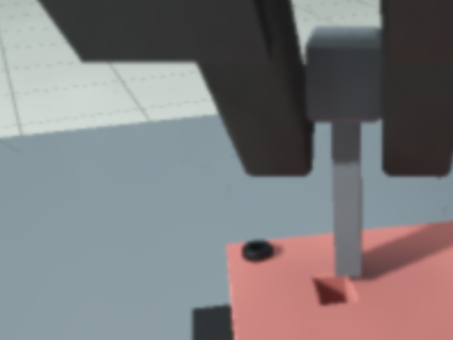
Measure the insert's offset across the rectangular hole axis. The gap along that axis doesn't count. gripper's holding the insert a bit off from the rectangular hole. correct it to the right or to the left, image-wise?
to the left
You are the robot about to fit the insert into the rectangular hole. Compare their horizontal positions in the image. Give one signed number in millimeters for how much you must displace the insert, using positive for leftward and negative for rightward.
+2.6 mm
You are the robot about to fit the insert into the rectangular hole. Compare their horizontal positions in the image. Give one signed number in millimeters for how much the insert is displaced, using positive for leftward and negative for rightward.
-2.6 mm
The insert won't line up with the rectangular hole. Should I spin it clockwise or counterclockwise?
Spin it 14° counterclockwise.
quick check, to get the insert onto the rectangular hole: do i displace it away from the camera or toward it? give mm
toward the camera, 4.8 mm
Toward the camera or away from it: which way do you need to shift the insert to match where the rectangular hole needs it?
Toward
